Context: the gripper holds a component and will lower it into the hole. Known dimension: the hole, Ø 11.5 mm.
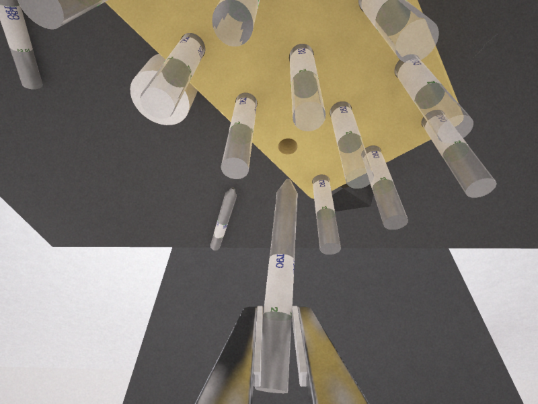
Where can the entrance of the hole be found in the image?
(287, 146)
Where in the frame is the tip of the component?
(288, 180)
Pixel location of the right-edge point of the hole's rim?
(297, 146)
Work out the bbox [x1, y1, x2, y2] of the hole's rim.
[278, 138, 297, 154]
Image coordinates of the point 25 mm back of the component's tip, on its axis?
(285, 217)
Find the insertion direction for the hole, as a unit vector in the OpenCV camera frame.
[0.03, -0.73, 0.69]
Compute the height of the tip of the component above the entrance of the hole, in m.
0.0238
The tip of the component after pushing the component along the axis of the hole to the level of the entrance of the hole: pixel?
(287, 153)
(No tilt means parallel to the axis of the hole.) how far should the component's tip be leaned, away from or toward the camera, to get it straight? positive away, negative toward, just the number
+4°
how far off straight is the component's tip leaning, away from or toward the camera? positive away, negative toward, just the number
-4°
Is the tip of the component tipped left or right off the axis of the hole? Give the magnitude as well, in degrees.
4° right
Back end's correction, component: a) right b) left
a
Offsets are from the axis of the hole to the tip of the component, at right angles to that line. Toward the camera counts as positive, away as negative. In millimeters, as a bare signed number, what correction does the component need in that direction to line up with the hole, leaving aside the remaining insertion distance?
5.3
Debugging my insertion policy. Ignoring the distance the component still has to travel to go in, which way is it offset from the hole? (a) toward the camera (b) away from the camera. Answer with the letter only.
b
